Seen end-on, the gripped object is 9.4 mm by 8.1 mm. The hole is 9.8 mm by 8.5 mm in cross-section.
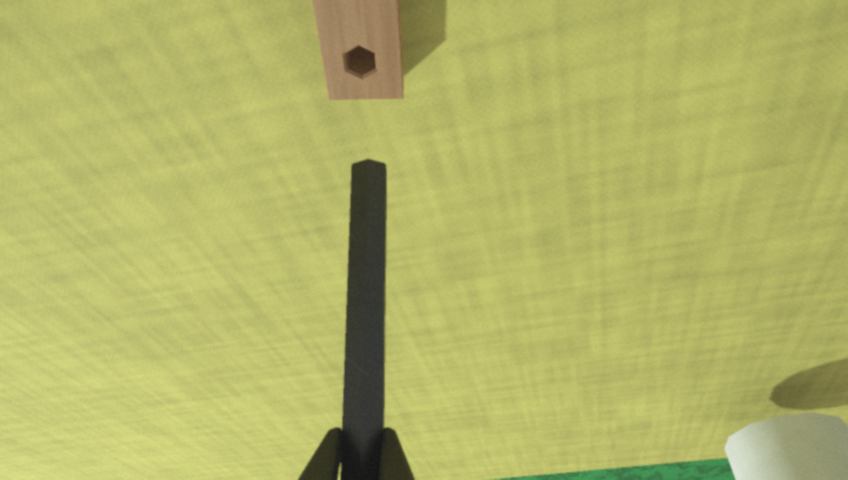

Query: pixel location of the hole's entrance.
[360, 62]
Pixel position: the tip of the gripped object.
[369, 166]
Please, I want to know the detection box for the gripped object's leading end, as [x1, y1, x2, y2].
[354, 158, 384, 174]
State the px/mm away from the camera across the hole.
3.1
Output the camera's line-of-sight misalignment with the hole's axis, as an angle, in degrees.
31.0 degrees
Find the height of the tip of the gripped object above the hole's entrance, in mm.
44.0 mm
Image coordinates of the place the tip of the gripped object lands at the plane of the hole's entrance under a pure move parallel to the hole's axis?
[378, 67]
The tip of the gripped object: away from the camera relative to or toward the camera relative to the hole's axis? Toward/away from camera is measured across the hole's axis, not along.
Away
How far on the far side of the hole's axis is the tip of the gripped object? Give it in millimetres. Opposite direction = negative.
+0.8
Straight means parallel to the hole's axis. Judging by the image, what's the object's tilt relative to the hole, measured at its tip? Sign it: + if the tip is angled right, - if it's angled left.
-3.9°
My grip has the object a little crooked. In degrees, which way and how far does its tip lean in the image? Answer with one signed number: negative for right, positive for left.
3.9°
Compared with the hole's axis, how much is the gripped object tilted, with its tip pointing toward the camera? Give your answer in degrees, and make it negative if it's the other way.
+21.0
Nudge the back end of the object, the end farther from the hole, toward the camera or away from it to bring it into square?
Toward the camera
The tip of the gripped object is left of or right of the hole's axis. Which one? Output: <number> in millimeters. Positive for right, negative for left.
+5.3
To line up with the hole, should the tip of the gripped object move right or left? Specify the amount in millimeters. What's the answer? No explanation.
Left, 5.3 mm
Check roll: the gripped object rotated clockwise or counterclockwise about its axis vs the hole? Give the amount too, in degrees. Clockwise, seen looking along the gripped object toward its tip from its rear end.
Clockwise, 1.0 degrees
